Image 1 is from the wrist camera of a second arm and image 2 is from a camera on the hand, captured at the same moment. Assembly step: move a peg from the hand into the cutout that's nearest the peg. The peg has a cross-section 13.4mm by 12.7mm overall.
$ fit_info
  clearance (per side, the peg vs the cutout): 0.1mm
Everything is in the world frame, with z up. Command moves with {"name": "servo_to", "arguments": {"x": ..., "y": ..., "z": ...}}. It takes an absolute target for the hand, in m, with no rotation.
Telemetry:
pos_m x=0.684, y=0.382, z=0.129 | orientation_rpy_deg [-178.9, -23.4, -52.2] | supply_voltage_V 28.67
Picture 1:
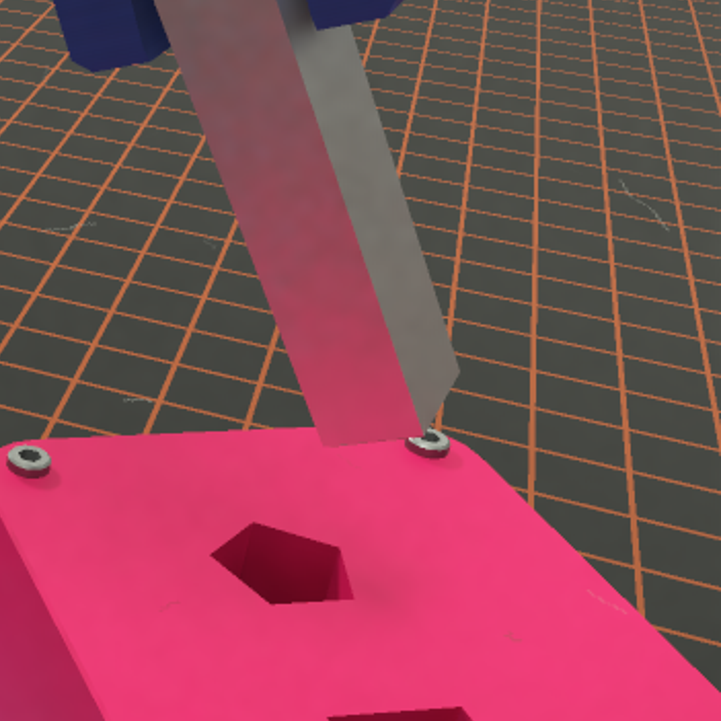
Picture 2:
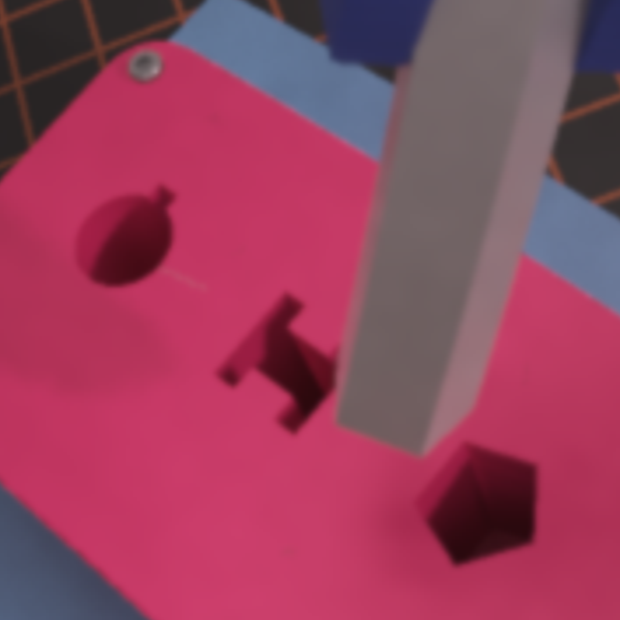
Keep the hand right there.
{"name": "servo_to", "arguments": {"x": 0.684, "y": 0.382, "z": 0.129}}
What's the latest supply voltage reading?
28.67 V
